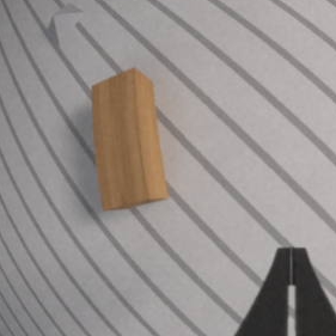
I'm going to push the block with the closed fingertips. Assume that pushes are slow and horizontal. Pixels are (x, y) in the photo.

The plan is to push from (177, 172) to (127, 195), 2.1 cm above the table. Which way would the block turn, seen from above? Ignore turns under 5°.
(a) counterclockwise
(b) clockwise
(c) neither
b
